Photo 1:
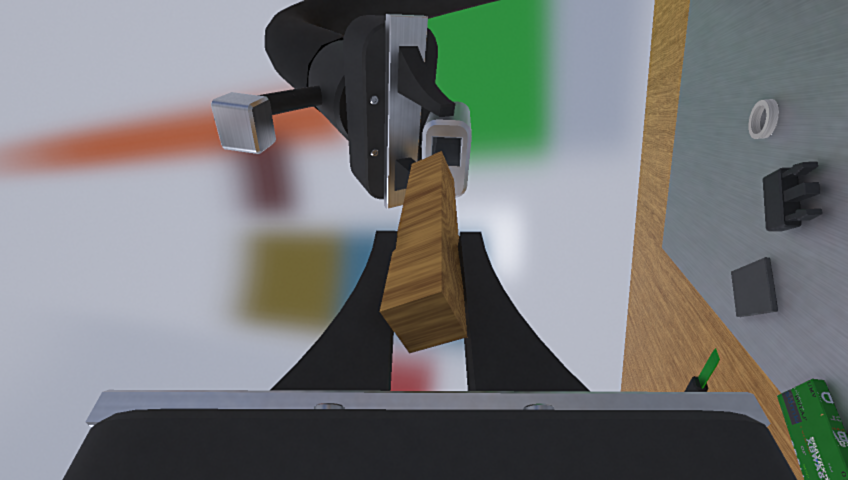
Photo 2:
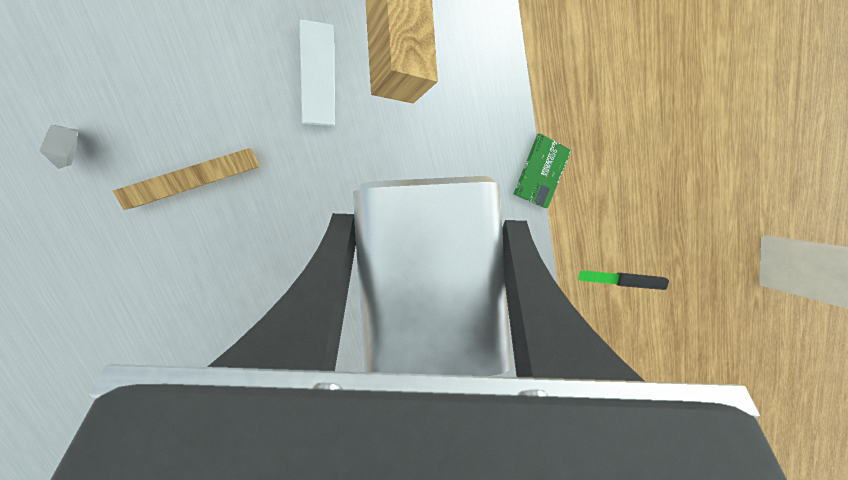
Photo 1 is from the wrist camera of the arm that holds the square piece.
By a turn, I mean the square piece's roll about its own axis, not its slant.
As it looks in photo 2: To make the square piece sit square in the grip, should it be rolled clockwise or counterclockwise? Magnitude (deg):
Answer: counterclockwise, 26 degrees

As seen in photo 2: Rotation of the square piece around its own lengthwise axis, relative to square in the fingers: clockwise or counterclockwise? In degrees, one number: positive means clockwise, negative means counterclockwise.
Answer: +26

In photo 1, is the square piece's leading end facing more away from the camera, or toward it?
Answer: away

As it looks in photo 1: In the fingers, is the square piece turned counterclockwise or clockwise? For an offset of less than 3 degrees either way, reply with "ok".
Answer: counterclockwise
